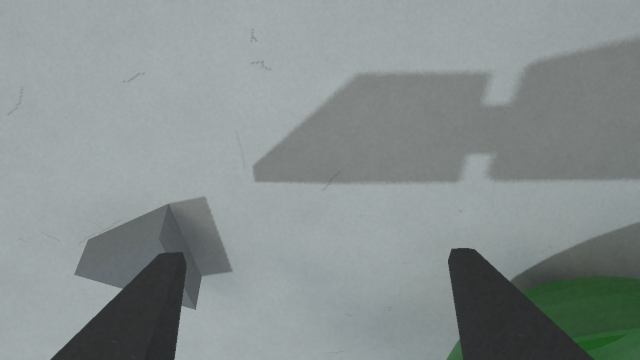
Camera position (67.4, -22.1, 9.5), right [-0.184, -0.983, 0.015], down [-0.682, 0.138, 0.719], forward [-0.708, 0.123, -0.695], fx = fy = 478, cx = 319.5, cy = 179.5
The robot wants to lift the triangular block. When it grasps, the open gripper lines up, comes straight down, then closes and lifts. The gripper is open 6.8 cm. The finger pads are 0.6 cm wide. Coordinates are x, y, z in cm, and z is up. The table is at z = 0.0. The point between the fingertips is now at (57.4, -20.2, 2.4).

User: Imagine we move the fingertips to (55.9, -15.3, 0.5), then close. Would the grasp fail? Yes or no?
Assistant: No
